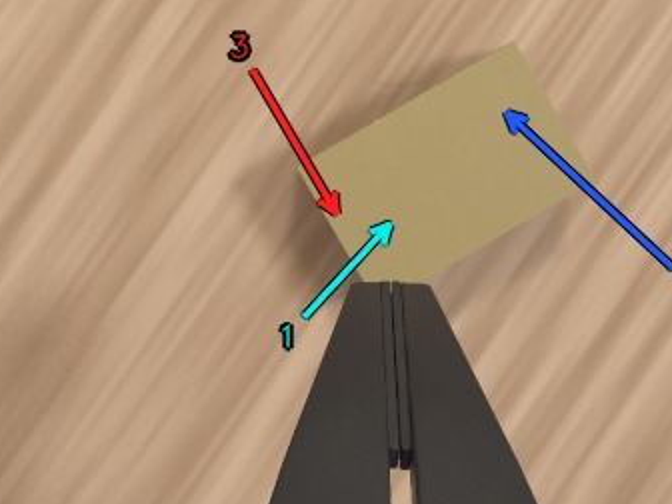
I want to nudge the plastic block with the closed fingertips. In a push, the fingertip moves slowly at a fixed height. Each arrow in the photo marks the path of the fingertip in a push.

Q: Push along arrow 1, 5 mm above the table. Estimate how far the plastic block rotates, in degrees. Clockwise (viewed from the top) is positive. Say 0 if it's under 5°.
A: 0
